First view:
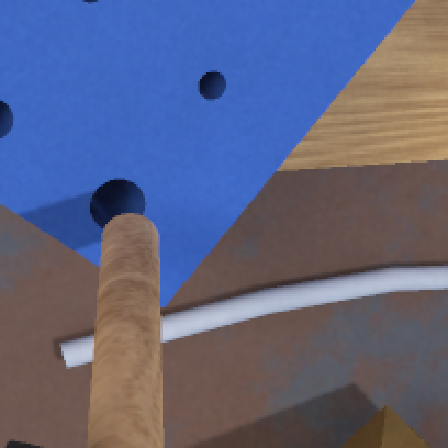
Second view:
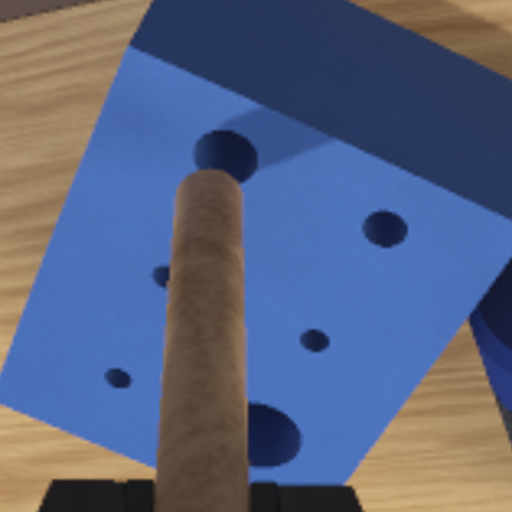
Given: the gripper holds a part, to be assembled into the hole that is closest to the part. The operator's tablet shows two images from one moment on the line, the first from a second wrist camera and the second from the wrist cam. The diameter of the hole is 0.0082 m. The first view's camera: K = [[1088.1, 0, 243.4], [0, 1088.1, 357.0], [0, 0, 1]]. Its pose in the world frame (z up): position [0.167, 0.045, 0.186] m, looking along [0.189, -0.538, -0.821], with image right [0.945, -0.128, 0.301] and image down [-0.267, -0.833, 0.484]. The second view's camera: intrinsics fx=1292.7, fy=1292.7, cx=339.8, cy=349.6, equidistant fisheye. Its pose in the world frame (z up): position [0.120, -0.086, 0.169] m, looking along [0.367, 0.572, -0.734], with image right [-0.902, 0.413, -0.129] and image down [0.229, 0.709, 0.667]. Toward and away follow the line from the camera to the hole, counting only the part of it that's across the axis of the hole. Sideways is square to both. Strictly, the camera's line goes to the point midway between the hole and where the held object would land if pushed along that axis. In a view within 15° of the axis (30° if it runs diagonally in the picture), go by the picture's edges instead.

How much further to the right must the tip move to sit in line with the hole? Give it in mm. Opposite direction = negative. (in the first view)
+0.6
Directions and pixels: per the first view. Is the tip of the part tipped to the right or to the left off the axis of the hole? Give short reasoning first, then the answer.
Tip at (130, 237)
30 mm back along its center line: (127, 360)
If it were straight, that would be at (186, 339)
The difference has a component of 62.3 px to the left
At about 8.69 px/mm, that's 62.3 / 8.69 = 7.2 mm
Its back end leans asin(7.2 / 30) = 14° that way, so its tip points to the right
Answer: Right
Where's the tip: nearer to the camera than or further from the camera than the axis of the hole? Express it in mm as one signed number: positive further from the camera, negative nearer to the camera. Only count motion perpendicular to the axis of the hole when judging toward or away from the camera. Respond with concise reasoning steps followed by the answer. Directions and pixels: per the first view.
The first view: tip at (130, 237), hole at (117, 205)
The second view: tip at (209, 196), hole at (225, 157)
Let g be the gap along the axis, d the offset away from the first view's camera, and s the offset to the right in the first view
s ≈ -0.6 mm
In the first view it looks 4.6 mm out along the axis: 0.42 g + 0.91 d = 4.6
In the second view it looks 4.9 mm out along the axis: 0.59 g - 0.41 d + 0.7 s = 4.9
Solving: g = 9.5 mm, d = 0.7 mm
Answer: +0.7
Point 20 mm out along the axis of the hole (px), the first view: (149, 262)
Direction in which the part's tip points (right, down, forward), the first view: [-0.07, -0.57, 0.82]
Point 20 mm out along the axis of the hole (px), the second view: (190, 257)
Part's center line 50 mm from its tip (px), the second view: (202, 474)
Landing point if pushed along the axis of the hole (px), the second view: (225, 151)
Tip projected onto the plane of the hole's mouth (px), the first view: (116, 211)
